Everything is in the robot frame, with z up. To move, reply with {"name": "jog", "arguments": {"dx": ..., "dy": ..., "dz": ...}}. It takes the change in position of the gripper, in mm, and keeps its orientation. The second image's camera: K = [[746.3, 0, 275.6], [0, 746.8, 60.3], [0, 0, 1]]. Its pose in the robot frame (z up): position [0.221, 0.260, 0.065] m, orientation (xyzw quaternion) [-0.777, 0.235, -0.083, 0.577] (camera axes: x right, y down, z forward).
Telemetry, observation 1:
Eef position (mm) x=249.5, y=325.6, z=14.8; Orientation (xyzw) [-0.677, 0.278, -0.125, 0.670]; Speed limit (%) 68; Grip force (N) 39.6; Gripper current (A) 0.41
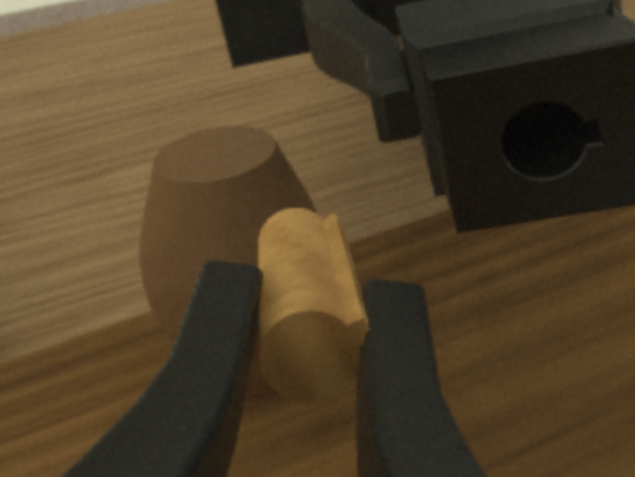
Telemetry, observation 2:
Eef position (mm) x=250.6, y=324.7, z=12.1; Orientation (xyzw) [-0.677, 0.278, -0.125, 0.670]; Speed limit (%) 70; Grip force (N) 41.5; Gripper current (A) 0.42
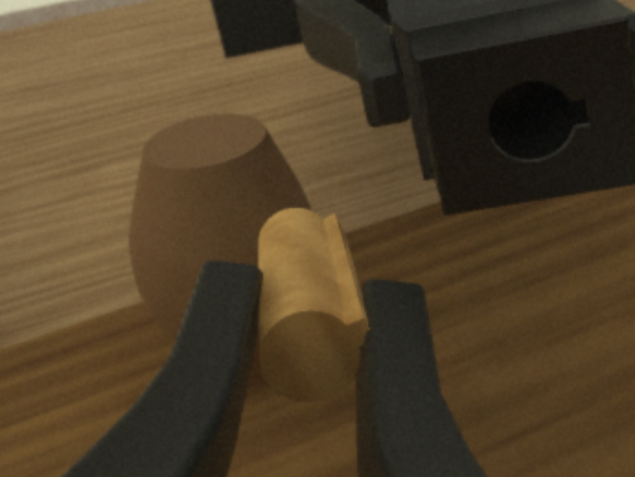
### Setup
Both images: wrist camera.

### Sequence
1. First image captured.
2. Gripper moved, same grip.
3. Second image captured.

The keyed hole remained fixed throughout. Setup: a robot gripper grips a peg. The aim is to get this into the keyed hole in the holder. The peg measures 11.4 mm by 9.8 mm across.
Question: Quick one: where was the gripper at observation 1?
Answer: x=249.5, y=325.6, z=14.8
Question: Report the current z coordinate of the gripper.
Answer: 12.1 mm
